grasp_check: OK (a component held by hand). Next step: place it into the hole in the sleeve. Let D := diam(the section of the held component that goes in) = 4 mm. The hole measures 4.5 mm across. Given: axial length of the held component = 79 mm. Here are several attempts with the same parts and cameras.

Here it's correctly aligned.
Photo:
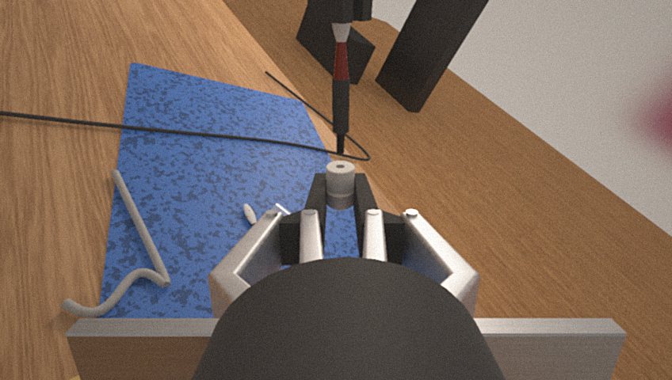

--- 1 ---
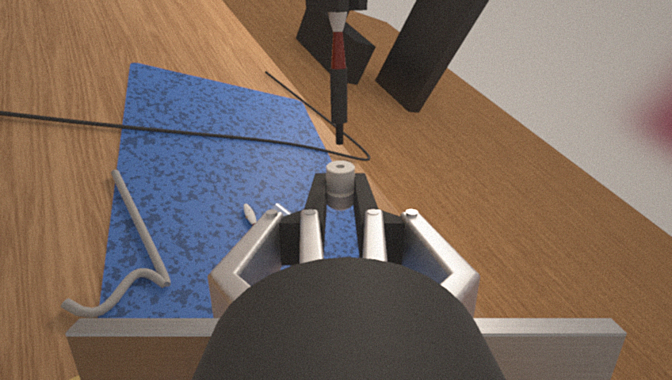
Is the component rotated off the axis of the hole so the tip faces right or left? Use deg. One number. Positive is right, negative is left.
1
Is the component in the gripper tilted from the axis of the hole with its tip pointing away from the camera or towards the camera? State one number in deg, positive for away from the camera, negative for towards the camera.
-5
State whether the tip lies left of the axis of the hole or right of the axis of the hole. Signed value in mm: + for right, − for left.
0
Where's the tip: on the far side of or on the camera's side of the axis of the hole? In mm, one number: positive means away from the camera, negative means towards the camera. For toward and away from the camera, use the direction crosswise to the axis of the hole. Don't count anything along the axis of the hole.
3
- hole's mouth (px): (340, 166)
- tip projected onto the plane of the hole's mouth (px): (339, 164)

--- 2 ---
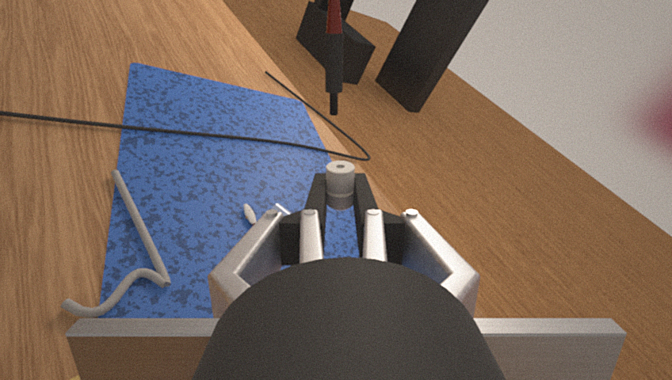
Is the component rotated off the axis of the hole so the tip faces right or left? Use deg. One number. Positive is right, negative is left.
0
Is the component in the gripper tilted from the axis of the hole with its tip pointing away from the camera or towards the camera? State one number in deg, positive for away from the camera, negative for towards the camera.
0
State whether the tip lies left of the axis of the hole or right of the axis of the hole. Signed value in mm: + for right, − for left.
-3
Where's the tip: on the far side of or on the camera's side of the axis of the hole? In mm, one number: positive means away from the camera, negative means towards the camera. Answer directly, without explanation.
3
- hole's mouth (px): (340, 166)
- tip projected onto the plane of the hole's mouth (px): (333, 164)

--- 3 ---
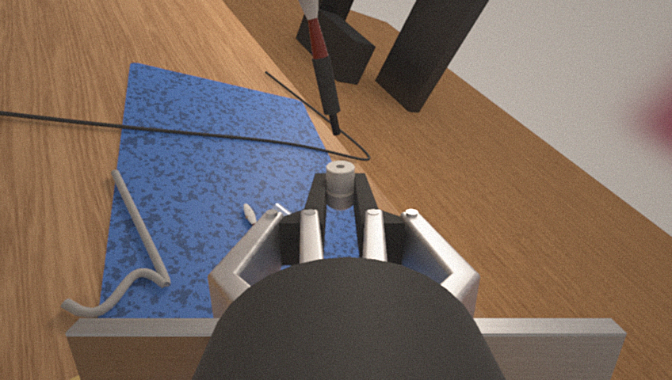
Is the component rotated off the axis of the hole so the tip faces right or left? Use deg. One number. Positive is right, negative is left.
11
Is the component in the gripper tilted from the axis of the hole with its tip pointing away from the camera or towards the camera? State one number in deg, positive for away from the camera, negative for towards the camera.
0
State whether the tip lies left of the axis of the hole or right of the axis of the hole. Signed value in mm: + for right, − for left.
-2
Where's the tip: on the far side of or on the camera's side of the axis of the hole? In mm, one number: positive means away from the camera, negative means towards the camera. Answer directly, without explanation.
-1
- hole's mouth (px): (340, 166)
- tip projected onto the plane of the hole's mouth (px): (336, 167)
